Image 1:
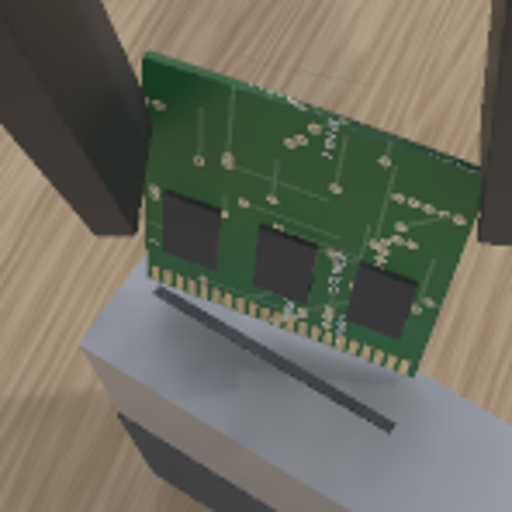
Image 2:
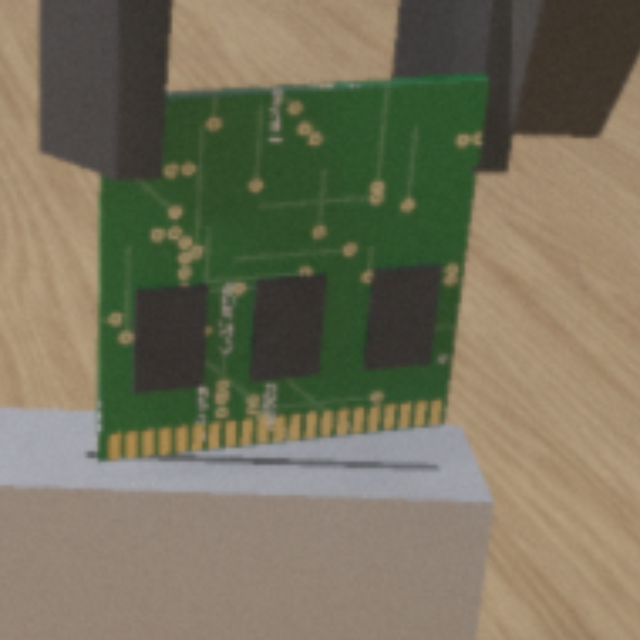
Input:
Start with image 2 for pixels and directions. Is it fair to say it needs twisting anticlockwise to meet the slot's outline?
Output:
No

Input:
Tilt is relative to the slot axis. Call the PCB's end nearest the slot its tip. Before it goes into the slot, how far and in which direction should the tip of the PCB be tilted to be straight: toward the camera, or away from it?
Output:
11° toward the camera

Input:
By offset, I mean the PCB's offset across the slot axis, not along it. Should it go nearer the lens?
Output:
No

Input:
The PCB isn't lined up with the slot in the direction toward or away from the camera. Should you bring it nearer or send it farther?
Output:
Farther

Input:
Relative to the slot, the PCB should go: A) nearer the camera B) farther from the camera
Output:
B

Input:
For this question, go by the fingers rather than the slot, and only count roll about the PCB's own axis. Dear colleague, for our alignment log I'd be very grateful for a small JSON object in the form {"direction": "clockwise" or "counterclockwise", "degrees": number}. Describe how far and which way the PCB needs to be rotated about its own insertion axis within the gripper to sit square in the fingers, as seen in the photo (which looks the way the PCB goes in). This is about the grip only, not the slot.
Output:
{"direction": "counterclockwise", "degrees": 16}

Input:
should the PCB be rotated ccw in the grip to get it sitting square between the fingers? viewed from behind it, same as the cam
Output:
yes

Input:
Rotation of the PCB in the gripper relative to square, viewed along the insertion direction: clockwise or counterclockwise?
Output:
Clockwise

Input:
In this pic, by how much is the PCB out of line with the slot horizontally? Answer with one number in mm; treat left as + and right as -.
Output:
-1 mm

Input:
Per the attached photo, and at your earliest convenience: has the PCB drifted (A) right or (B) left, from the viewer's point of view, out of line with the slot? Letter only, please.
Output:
A
